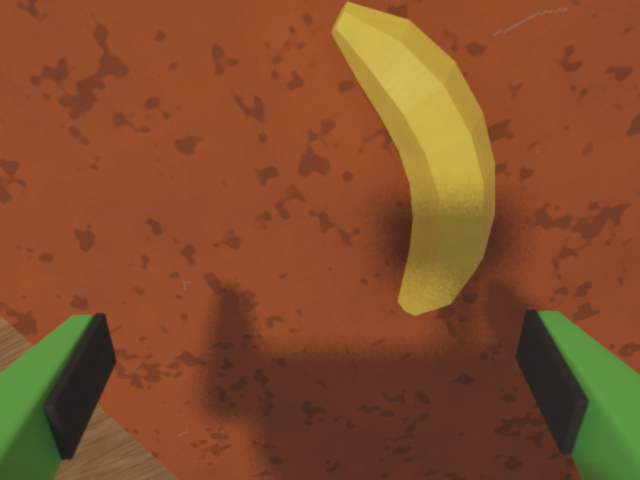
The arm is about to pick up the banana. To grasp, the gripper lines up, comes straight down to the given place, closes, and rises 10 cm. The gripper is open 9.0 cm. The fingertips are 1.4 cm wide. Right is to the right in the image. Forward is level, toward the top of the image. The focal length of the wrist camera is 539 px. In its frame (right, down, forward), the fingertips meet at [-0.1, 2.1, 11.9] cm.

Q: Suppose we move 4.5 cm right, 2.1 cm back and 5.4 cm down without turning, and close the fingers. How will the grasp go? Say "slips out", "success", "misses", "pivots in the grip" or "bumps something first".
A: misses

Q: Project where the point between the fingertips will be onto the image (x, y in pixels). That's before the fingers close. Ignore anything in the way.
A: [452, 278]

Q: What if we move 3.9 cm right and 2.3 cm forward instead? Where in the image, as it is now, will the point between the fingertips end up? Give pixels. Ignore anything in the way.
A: [512, 245]

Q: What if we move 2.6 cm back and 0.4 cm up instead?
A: [316, 431]

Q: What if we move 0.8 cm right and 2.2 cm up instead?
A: [361, 412]

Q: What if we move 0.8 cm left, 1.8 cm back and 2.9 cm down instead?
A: [289, 317]

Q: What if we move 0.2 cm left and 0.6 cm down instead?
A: [309, 318]

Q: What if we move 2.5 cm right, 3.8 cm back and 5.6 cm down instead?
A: [387, 313]

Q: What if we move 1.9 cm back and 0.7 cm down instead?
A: [316, 377]
